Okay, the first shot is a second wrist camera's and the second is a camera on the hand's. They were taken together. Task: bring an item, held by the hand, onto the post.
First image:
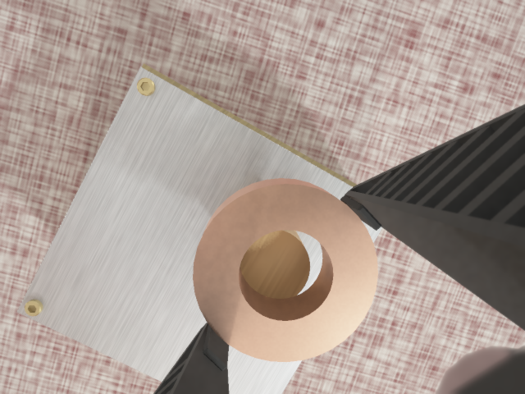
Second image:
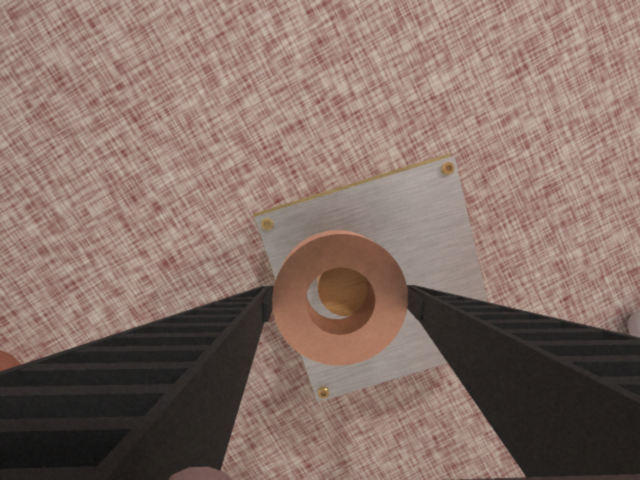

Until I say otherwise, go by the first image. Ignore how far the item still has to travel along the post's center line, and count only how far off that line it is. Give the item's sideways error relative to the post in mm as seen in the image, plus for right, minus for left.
+3.7 mm

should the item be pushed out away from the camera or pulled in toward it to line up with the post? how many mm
pushed out away from the camera, 2.3 mm

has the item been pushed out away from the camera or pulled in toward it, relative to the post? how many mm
pulled in toward the camera, 2.3 mm
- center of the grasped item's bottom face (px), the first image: (281, 259)
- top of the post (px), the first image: (270, 267)
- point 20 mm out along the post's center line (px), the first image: (275, 293)
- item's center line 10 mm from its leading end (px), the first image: (284, 270)
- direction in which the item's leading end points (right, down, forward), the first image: [-0.04, -0.15, 0.99]
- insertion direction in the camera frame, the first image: [-0.03, -0.14, 0.99]
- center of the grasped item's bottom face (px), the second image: (337, 289)
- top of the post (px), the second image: (347, 288)
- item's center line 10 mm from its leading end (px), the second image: (339, 297)
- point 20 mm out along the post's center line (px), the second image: (354, 306)
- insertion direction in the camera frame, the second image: [-0.03, -0.14, 0.99]
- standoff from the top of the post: 1.3 mm
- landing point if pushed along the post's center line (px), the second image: (336, 288)
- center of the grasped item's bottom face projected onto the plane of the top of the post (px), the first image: (280, 257)
